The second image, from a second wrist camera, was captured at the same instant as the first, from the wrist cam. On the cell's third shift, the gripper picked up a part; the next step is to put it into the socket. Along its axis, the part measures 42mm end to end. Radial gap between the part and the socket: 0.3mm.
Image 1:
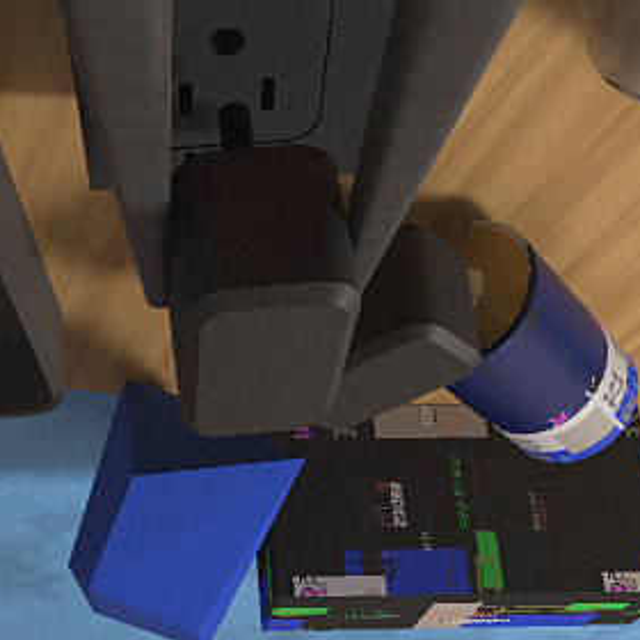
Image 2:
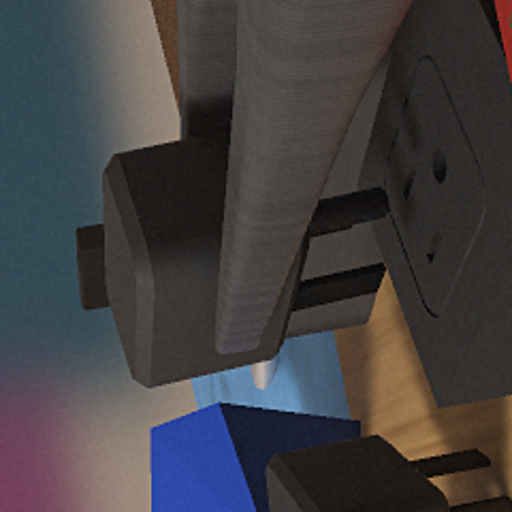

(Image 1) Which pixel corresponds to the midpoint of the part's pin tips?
(230, 138)
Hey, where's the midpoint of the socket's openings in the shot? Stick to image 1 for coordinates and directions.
(227, 72)
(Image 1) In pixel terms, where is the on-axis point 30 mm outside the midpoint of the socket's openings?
(239, 239)
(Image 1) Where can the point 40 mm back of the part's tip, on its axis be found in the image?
(264, 366)
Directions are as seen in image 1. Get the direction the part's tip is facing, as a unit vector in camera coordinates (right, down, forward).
[-0.10, -0.93, 0.37]
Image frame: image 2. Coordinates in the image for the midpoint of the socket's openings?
(429, 192)
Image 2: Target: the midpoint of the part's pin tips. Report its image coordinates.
(375, 225)
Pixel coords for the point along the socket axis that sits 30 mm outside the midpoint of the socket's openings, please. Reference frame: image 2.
(239, 224)
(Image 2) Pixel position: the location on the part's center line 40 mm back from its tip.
(129, 280)
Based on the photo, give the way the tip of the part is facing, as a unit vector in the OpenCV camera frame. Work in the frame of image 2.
[0.97, -0.24, 0.10]
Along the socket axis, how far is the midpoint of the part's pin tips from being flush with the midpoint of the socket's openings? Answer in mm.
7.5 mm
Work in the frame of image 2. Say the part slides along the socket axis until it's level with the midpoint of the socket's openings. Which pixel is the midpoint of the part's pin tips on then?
(421, 217)
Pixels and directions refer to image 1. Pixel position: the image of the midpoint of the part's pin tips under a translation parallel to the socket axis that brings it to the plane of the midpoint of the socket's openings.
(228, 99)
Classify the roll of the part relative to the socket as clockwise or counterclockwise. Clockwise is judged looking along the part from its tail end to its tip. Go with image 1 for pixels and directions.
Clockwise
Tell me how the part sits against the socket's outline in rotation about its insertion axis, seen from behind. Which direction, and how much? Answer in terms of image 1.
Clockwise, 2 degrees
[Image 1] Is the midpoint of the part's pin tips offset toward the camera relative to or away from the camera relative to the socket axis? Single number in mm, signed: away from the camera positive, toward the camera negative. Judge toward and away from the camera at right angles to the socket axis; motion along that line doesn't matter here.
5.7
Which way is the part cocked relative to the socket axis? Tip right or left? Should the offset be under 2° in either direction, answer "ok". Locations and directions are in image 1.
Left
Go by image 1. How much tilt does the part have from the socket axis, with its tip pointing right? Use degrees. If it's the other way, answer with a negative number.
-3
